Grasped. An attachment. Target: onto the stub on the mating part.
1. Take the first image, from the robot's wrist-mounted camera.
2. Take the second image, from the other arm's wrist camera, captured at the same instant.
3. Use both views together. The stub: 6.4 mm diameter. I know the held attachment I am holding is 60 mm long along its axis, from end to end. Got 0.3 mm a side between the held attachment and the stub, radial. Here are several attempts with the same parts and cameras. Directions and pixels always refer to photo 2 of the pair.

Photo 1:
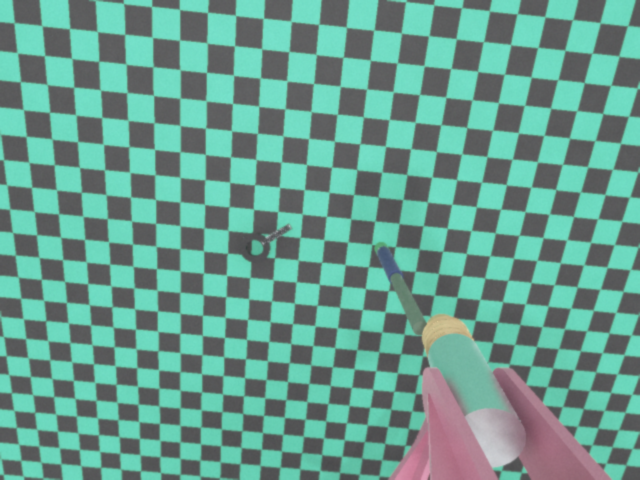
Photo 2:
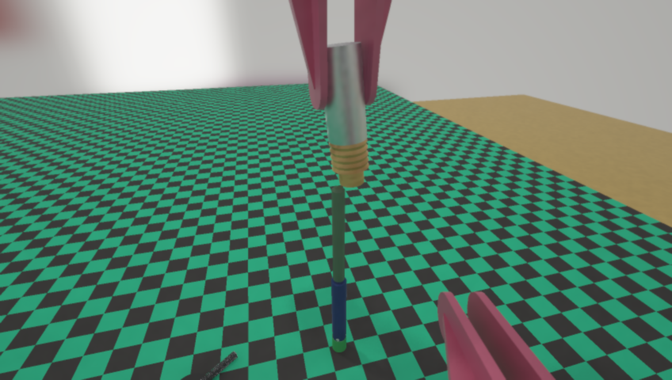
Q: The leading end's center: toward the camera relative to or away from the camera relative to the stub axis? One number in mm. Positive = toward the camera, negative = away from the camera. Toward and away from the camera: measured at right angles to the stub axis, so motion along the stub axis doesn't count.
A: -4
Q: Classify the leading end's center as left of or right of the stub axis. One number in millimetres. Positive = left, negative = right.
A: -6
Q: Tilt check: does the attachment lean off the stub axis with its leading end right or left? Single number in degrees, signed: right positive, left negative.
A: 6
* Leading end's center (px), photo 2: (351, 182)
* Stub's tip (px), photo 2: (338, 187)
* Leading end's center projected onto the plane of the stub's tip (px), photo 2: (351, 183)
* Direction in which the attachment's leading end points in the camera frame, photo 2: [0.10, 0.88, 0.47]

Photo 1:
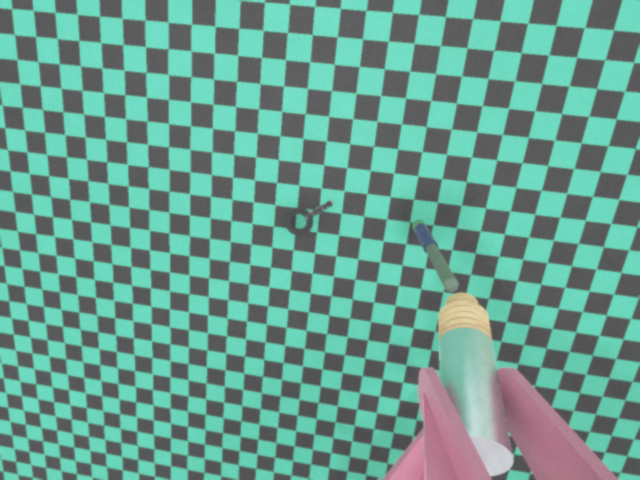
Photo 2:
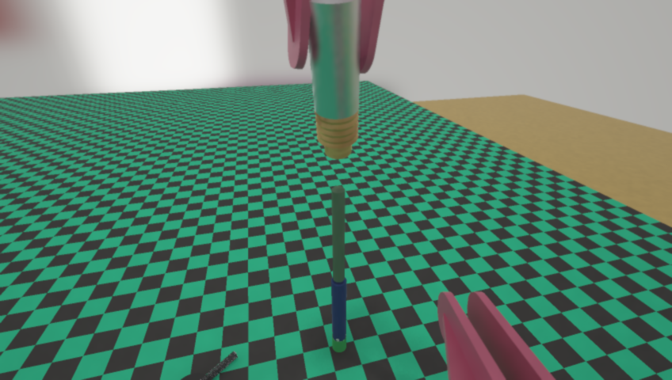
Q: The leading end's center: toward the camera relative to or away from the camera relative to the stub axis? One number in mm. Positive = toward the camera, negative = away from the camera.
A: 0
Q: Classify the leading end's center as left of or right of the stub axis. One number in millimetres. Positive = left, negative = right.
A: 0
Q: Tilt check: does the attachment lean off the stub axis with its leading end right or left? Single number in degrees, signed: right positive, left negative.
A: 1
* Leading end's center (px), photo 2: (338, 151)
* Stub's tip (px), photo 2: (338, 187)
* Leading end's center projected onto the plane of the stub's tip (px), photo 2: (338, 187)
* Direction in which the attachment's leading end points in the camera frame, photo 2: [0.02, 0.70, 0.71]

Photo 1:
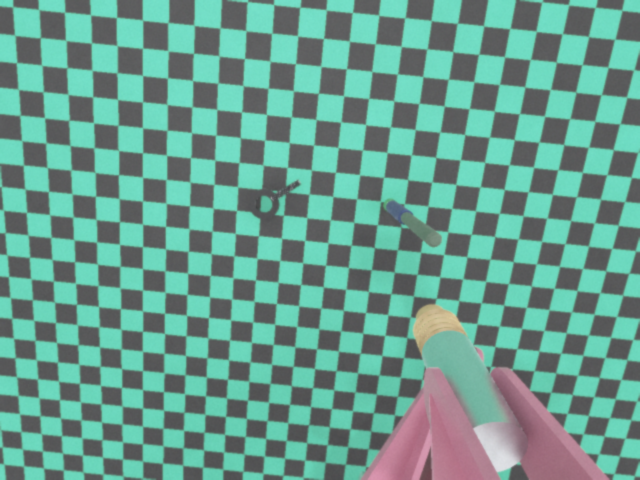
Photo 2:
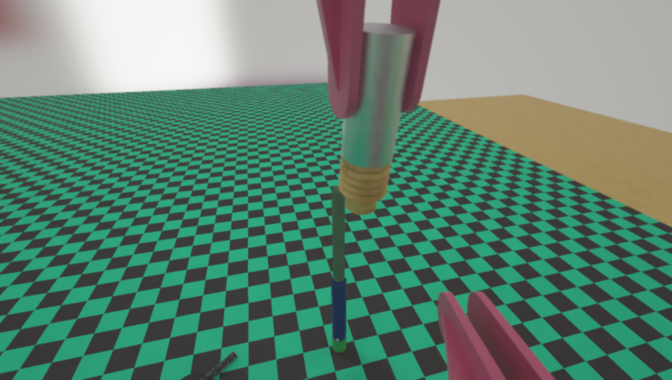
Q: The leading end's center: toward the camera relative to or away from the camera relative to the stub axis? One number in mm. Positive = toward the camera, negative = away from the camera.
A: 28
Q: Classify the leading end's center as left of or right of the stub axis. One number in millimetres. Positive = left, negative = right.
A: -9
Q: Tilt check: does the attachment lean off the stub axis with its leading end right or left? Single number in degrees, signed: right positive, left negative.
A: -4
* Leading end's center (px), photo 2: (360, 205)
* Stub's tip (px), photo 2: (338, 187)
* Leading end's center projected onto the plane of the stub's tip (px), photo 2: (360, 221)
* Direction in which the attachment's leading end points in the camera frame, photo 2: [-0.06, 0.81, 0.58]

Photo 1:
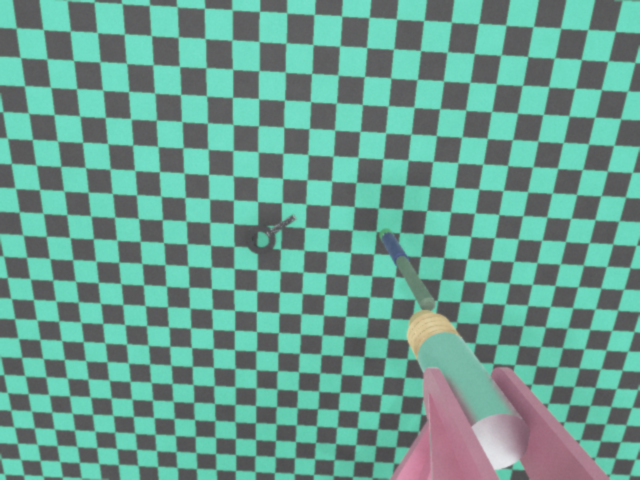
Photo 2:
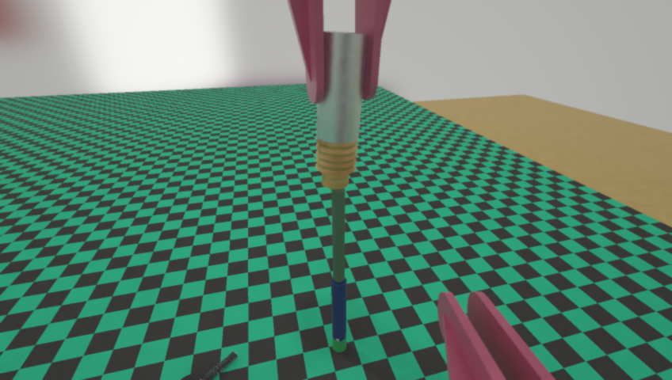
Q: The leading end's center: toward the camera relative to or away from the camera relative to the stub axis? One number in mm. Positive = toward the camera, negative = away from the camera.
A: 6
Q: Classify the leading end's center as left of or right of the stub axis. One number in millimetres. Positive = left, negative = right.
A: 2
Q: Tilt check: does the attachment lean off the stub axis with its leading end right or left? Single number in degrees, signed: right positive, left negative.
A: -3
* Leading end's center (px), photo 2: (334, 183)
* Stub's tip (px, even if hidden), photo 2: (338, 187)
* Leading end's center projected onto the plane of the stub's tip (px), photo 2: (335, 193)
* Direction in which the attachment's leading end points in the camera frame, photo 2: [-0.06, 0.88, 0.47]

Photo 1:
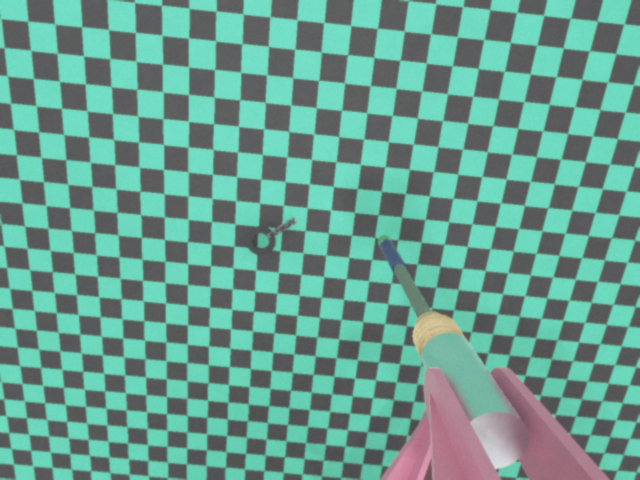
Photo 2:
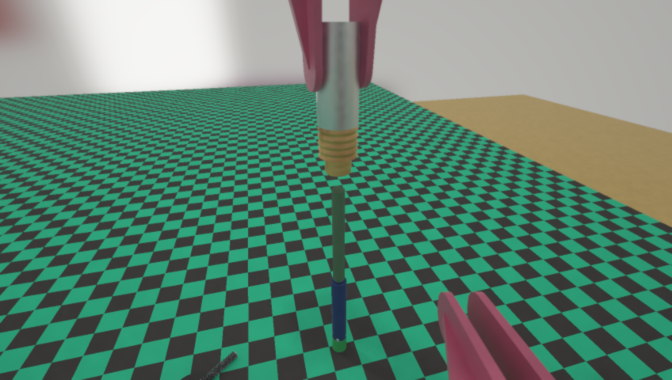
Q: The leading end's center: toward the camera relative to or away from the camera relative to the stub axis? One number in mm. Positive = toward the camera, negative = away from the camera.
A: 0
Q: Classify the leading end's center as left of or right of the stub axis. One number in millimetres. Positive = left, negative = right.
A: 0
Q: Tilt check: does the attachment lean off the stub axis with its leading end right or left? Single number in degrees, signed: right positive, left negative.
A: 0
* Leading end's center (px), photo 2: (338, 171)
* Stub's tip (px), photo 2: (338, 187)
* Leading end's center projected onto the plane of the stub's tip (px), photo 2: (338, 187)
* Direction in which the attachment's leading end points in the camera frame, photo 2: [0.00, 0.88, 0.47]

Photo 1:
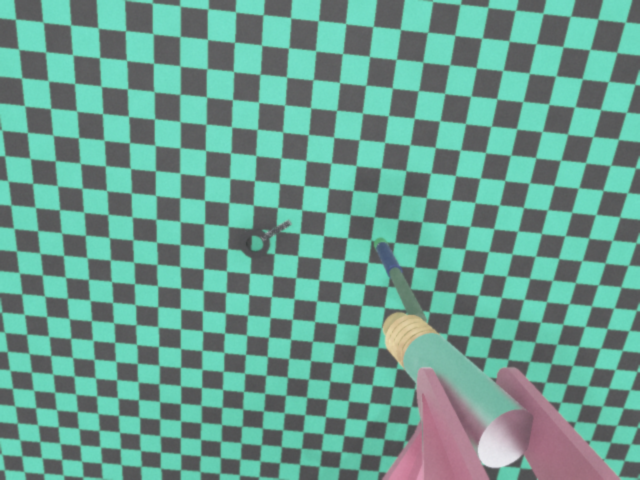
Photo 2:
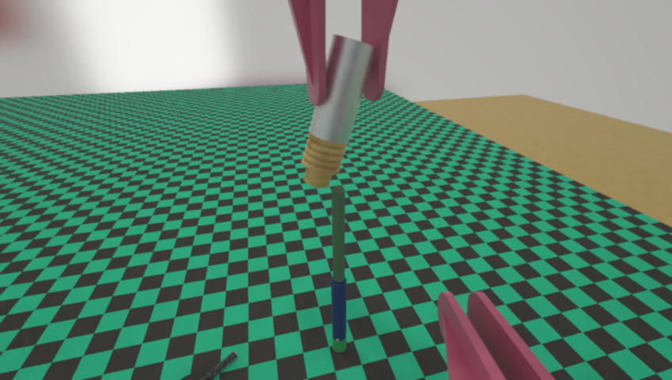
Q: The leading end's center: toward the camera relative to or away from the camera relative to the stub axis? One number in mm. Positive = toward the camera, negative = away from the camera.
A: 3
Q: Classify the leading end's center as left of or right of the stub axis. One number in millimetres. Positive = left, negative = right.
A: 10
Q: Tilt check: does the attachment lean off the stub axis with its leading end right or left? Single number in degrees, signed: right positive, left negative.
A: -16
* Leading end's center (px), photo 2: (316, 182)
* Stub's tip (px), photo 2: (338, 187)
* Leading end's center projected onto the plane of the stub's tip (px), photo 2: (316, 190)
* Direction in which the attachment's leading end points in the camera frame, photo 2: [-0.27, 0.89, 0.36]
